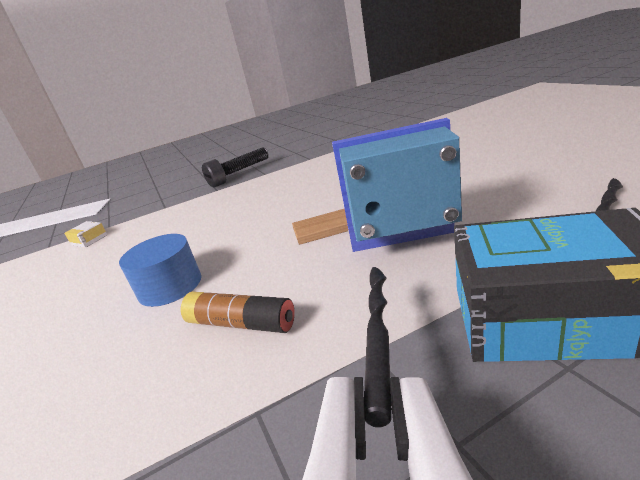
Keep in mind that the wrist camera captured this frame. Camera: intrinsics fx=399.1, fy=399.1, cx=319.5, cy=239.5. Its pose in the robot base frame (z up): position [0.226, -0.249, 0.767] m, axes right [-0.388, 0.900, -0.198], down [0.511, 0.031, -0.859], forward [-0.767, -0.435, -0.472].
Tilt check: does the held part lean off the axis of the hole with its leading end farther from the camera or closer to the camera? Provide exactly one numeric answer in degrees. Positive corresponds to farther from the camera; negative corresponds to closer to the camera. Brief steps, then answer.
Leading end at [378, 272]
50 mm back along its center line: [377, 359]
If it were straight, that would be at [407, 369]
The difference has a component of 15.4 px closer to the camera
At about 2.58 px/mm, that's 15.4 / 2.58 = 6.0 mm
Its rear end leans asin(6.0 / 50) = 7° that way, so its leading end points farther from the camera
=> 7
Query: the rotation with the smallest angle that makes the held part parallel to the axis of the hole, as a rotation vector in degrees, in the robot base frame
[-2, 5, 9]
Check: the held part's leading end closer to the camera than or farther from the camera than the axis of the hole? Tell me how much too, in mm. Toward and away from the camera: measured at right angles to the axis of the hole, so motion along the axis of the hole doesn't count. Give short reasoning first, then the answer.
Leading end at [378, 272], hole at [373, 208]
Gap along the axis ≈ 31.3 mm
Pushed straight in, it lands at [366, 235]
Its miss has a component of 23.8 px farther from the camera
Scale that way ≈ 1.96 px/mm
Offset = 23.8 / 1.96 = 12.1 mm
=> Farther, 12.1 mm
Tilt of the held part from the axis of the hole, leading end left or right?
Right
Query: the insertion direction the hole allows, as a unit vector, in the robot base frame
[-0.90, -0.43, 0.00]
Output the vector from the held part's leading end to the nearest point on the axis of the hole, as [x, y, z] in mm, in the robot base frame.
[-2.0, 4.2, 13.0]
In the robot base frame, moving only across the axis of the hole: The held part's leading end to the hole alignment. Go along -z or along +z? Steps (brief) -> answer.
Move right ≈ 6.5 mm, along [-0.43, 0.89, 0.15]
Move farther from the camera ≈ -12.2 mm, along [-0.06, 0.13, -0.99]
z: 6.5 × 0.15 + -12.2 × -0.99 = 13.1 mm
=> +z
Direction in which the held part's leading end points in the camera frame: [0.13, -0.41, 0.90]
